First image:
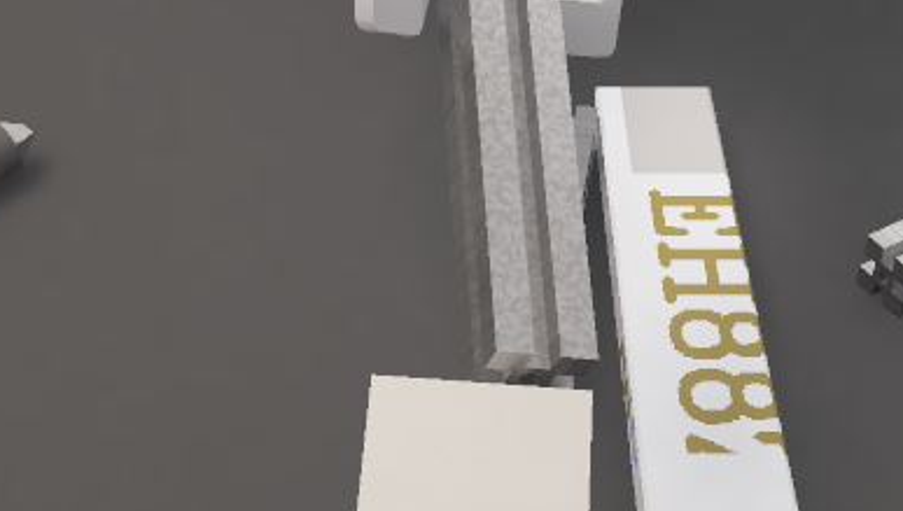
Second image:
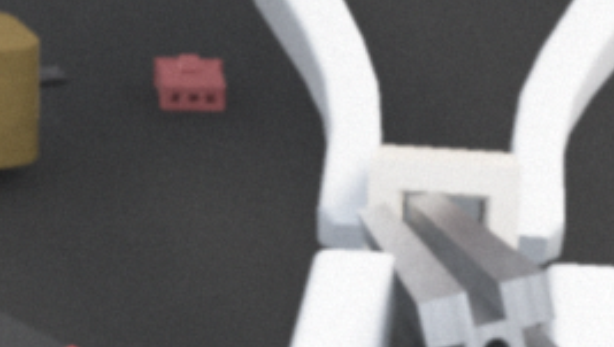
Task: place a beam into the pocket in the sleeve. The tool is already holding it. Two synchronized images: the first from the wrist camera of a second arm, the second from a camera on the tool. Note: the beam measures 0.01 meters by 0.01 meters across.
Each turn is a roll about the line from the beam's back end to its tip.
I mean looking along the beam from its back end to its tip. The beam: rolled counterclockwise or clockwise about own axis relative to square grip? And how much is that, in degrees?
16.4 degrees counterclockwise

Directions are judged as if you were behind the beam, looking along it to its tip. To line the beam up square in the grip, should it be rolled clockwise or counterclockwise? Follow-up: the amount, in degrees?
16.4 degrees clockwise

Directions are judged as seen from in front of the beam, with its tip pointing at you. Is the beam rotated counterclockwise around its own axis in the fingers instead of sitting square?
no

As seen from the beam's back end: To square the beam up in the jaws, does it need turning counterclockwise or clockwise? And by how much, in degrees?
16.4 degrees clockwise
